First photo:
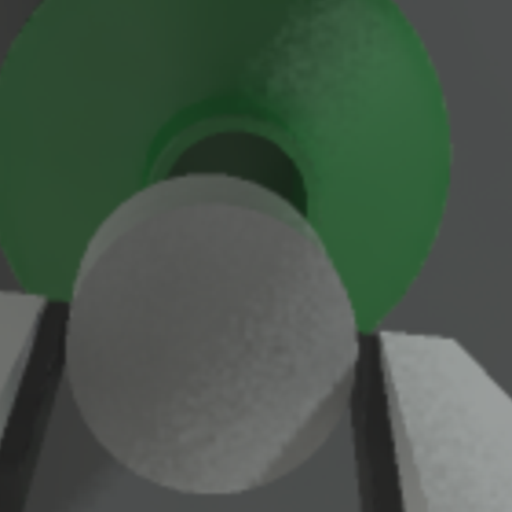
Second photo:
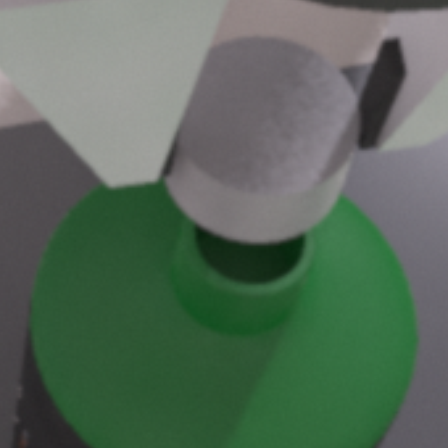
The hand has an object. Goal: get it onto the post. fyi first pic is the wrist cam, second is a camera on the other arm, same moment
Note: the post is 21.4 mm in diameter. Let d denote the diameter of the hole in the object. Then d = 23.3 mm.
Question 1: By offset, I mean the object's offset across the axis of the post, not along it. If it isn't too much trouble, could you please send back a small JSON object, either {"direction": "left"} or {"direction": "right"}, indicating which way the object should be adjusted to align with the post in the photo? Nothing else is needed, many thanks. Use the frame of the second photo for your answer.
{"direction": "right"}
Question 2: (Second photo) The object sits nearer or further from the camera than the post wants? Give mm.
Nearer, 5.5 mm.
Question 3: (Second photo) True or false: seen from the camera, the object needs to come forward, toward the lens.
False
